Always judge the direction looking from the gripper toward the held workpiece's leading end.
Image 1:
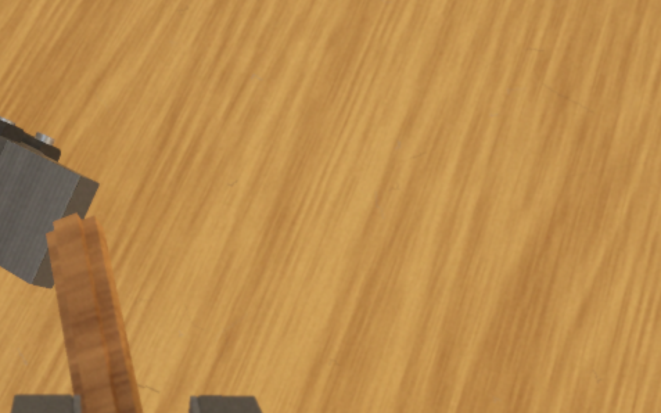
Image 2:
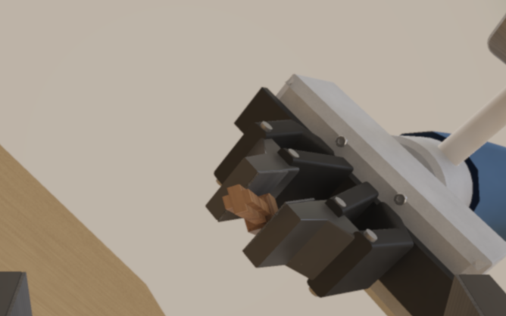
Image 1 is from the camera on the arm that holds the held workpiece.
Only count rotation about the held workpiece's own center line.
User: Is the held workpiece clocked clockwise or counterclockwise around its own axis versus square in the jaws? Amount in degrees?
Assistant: counterclockwise, 24.7 degrees
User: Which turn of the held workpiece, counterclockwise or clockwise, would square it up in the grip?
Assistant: clockwise
